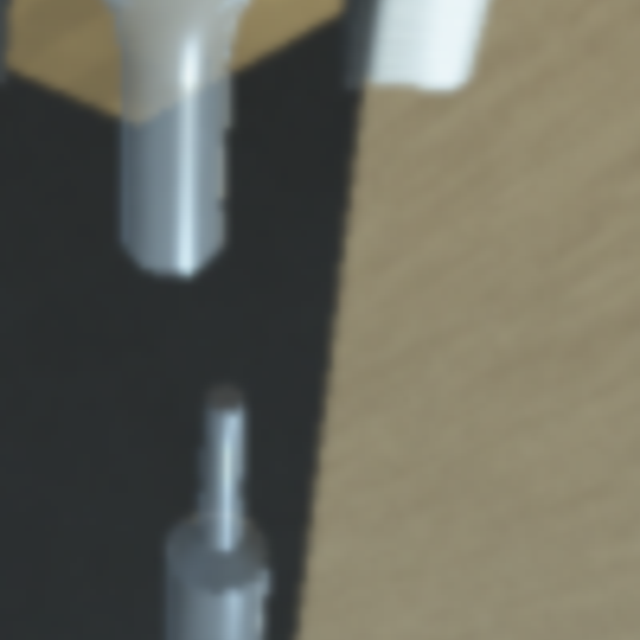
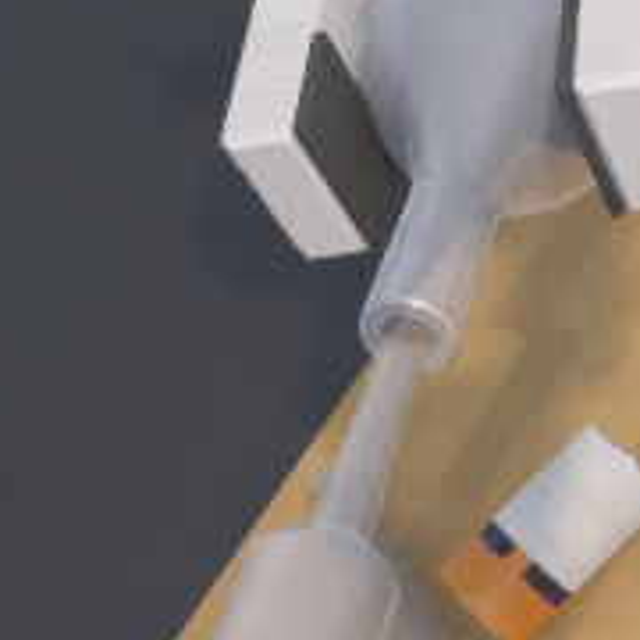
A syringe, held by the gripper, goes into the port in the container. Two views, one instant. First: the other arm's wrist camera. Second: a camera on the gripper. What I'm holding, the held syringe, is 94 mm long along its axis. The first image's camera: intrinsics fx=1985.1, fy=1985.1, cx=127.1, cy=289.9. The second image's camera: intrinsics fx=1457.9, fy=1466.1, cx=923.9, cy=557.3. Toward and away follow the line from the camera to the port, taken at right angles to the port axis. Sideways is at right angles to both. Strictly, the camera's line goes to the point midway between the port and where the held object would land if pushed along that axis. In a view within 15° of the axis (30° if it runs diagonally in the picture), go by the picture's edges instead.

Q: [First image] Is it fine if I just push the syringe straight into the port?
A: Not yet. Shift the syringe 5.3 mm to the left and 6.5 mm further from the camera. Then slide it straight in.

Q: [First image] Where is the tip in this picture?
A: (225, 399)

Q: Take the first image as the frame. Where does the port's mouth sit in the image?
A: (171, 240)

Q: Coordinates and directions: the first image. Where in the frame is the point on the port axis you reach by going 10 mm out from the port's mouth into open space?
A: (169, 316)

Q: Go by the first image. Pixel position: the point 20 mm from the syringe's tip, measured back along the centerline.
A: (218, 530)

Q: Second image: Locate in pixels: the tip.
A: (400, 363)

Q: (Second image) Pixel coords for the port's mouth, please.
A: (407, 339)

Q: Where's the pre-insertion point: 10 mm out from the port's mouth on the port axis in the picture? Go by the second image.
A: (382, 410)

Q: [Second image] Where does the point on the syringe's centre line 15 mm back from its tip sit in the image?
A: (354, 492)

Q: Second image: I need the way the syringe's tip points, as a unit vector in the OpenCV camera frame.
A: [-0.04, -0.70, 0.71]

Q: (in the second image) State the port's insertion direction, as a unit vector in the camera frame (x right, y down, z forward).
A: [-0.04, -0.70, 0.71]

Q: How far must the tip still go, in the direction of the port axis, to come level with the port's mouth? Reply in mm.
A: 13.5 mm

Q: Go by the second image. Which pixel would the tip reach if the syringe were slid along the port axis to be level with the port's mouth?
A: (434, 267)

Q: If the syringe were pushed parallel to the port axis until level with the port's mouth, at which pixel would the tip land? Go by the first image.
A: (230, 298)

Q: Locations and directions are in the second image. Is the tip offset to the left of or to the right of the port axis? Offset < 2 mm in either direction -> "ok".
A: ok
